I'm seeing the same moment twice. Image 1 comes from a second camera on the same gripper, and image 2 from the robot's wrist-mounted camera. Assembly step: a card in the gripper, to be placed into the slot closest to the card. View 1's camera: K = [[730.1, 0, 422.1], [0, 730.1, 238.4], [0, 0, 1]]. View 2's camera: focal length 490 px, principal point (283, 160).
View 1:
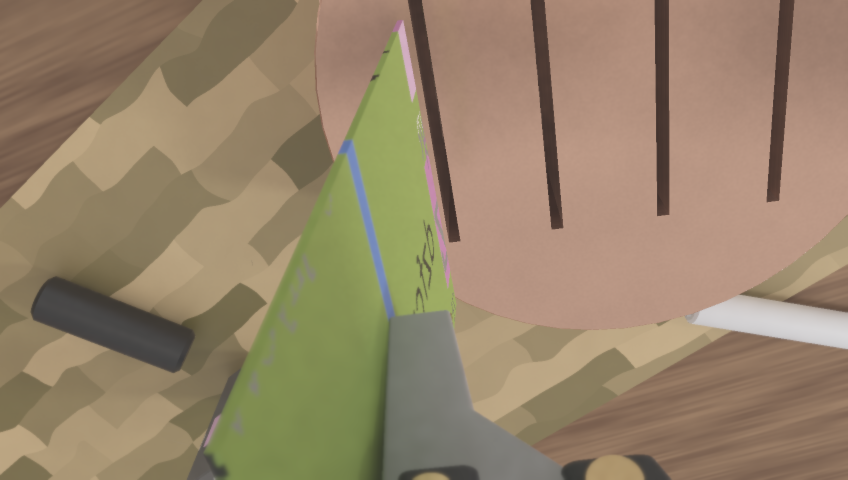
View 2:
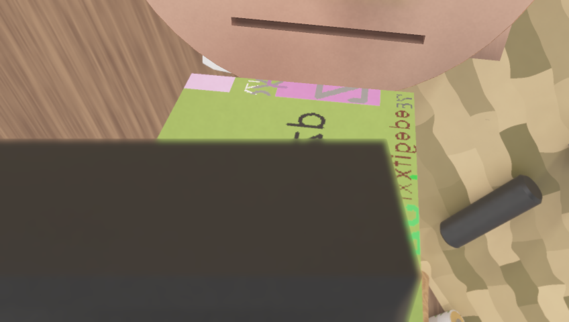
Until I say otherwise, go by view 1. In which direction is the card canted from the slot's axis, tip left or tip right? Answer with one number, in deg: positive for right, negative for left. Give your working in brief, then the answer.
Tip at (430, 176)
50 mm back along its center line: (393, 375)
If it were straight, that would be at (418, 361)
The difference has a component of 24.0 px left
At about 8.89 px/mm, that's 24.0 / 8.89 = 2.7 mm
Its rear end leans asin(2.7 / 50) = 3° that way, so its tip points right
Answer: 3

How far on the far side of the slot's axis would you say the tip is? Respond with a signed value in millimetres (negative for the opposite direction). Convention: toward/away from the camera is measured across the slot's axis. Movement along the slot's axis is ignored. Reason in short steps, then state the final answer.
View 1: tip at (430, 176), slot at (435, 126)
View 2: tip at (299, 83), slot at (325, 30)
Let g be the gap along the axis, d the offset away from view 1's camera, and s the offset to the right in view 1
s ≈ -0.5 mm
In view 1 it looks 8.5 mm out along the axis: 0.35 g + 0.94 d = 8.5
In view 2 it looks 13.7 mm out along the axis: 0.44 g - 0.9 s = 13.7
Solving: g = 30.1 mm, d = -2.2 mm
Answer: -2.2

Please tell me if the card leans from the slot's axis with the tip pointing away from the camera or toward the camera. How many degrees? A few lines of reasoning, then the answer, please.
If it were straight, the card would be seen about 24° from end-on
It's seen about 27° from end-on
Its rear end leans 27 - 24 = 3° away from the camera, so its tip points toward the camera
Answer: toward, 3°

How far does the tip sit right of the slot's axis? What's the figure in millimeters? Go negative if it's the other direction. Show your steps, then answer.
Tip at (430, 176), slot at (435, 126)
Gap along the axis ≈ 30.0 mm
Pushed straight in, it lands at (433, 117)
Its miss has a component of 2.3 px left
Scale that way ≈ 4.81 px/mm
Offset = 2.3 / 4.81 = 0.5 mm
Answer: -0.5

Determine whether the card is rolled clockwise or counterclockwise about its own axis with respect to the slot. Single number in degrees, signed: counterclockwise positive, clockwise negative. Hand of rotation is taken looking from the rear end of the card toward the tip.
0
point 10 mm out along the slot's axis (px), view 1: (434, 144)
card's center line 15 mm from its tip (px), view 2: (290, 123)
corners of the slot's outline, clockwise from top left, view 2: (231, 16), (425, 35), (423, 44), (231, 25)
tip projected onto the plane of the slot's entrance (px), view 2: (317, 29)

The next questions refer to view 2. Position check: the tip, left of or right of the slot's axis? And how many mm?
left, 2.0 mm

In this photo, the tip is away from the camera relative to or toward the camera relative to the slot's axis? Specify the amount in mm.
away, 0.5 mm

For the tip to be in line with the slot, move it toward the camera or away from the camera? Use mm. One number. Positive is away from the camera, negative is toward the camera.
-0.5
